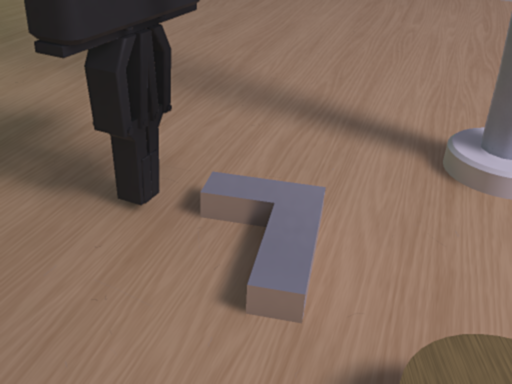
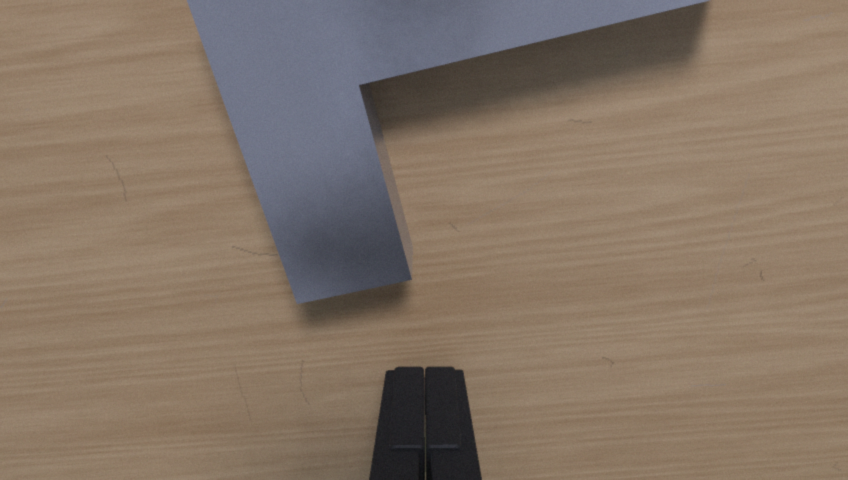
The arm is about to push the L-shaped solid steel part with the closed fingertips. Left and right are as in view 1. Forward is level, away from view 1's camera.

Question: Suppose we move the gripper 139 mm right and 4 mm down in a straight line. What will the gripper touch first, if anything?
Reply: The L-shaped solid steel part
